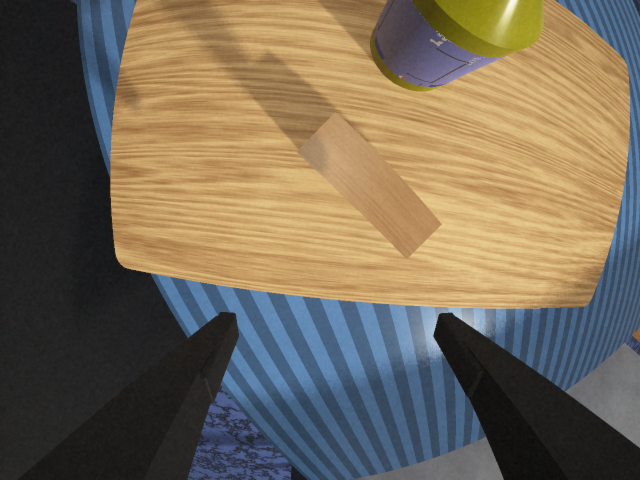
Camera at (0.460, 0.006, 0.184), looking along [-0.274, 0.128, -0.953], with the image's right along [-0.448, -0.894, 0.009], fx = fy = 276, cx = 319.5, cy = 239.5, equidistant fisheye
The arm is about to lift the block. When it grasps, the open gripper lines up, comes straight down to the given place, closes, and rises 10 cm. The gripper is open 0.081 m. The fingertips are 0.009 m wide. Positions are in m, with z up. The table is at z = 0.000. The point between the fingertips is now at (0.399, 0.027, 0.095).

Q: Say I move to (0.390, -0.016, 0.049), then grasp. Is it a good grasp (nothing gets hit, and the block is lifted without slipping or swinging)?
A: No.
